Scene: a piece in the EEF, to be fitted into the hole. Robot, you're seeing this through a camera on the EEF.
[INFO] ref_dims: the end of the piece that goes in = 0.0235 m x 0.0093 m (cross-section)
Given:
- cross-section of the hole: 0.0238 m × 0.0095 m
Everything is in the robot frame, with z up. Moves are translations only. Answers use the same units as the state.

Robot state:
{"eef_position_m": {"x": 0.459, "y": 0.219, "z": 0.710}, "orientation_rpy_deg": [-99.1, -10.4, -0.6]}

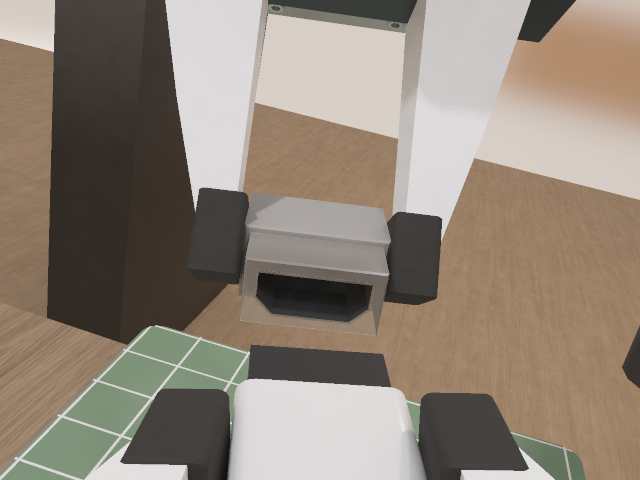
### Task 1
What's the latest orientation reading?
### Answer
[-99.1, -10.4, -0.6]
